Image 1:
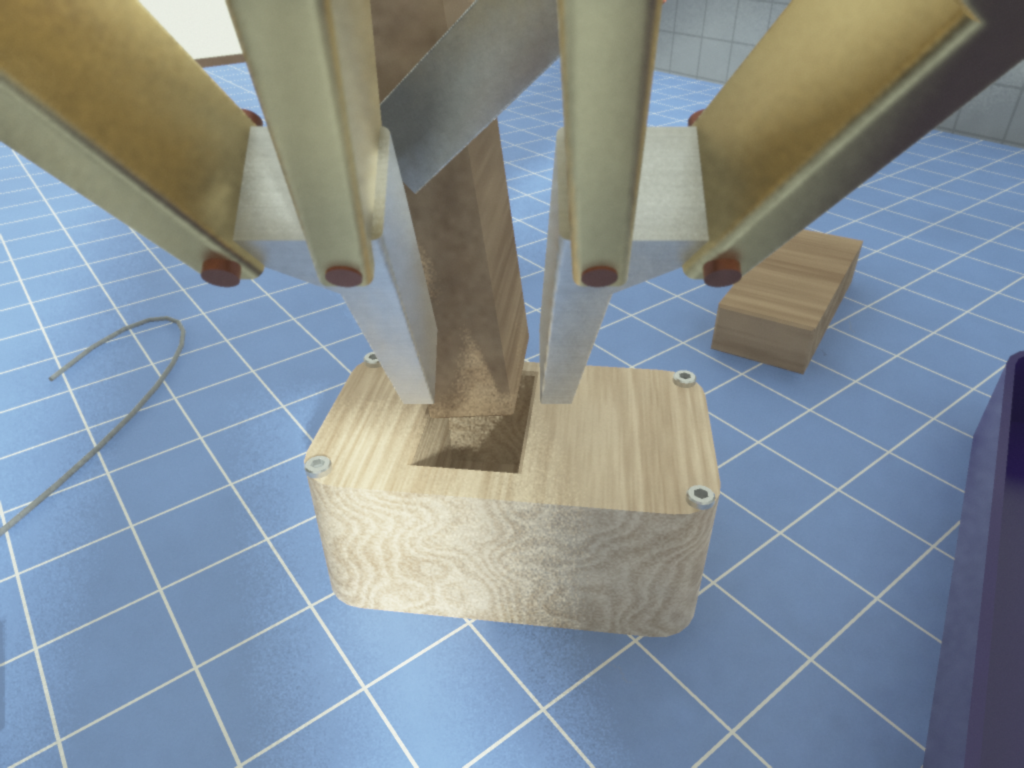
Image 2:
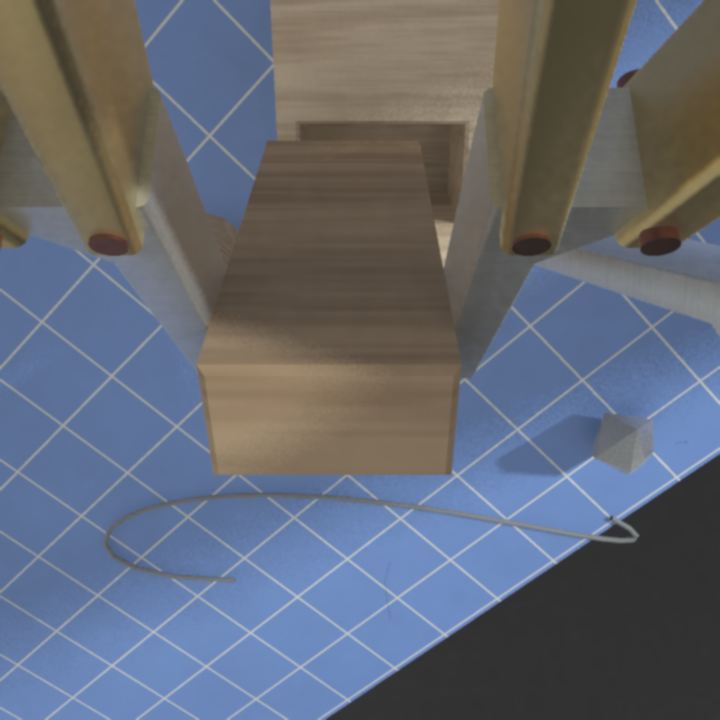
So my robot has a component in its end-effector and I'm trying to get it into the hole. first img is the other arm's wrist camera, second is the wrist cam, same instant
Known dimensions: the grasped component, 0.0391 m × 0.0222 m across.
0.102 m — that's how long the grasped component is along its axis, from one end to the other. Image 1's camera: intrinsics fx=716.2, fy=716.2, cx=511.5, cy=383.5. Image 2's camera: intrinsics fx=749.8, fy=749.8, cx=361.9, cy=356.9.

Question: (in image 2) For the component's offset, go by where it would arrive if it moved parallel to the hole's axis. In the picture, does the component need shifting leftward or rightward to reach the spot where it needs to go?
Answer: It needs shifting rightward.
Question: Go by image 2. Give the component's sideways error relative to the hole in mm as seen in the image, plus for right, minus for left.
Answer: -10.3 mm
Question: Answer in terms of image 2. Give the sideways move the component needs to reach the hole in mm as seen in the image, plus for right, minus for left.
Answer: +10.3 mm
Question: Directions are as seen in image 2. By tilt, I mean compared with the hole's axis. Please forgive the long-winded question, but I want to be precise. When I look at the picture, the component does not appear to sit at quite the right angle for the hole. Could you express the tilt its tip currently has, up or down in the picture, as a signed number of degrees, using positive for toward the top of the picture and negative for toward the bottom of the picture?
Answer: +8°
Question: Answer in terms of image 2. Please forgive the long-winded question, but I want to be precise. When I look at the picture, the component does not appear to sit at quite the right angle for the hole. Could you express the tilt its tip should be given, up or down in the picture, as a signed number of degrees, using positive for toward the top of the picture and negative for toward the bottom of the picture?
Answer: -8°
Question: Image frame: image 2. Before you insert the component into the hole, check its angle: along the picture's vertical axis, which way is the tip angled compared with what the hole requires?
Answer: Up
